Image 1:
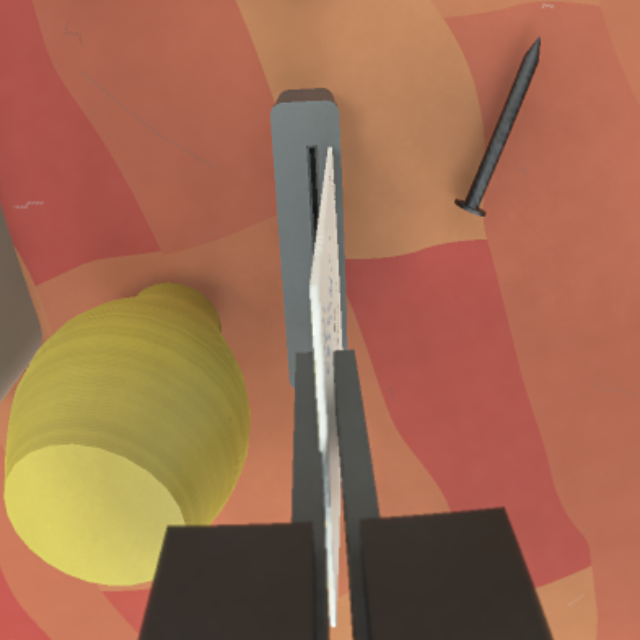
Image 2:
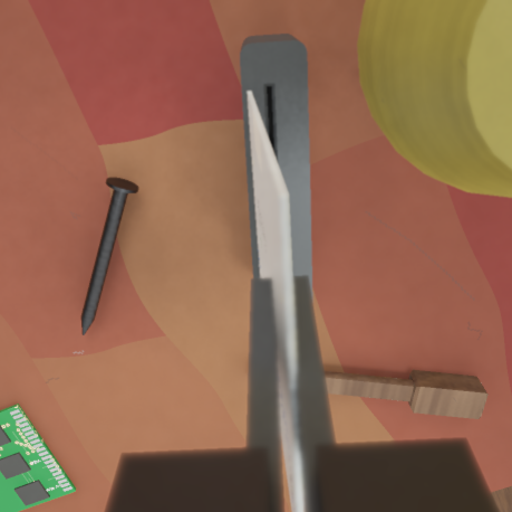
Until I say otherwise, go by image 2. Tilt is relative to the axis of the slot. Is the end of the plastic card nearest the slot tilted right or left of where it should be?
left

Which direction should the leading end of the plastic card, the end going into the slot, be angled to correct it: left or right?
right

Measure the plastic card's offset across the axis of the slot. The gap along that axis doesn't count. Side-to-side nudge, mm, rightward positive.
4.4 mm
